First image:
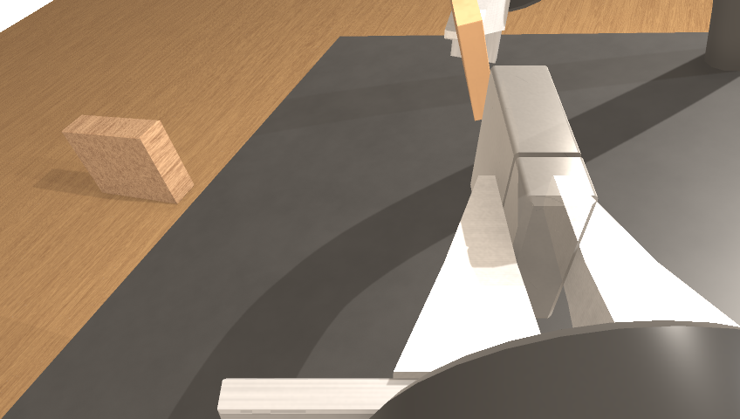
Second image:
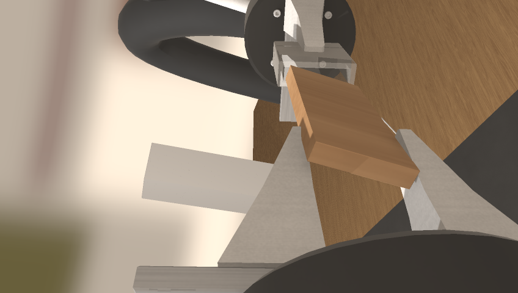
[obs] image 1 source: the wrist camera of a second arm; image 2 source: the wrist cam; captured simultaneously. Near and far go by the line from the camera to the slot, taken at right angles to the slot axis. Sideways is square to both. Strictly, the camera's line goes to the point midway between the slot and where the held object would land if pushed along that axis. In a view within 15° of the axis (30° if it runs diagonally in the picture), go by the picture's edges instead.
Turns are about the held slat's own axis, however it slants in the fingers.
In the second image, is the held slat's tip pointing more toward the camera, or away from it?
away

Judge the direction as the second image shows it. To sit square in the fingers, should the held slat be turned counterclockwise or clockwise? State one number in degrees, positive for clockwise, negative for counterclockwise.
-16
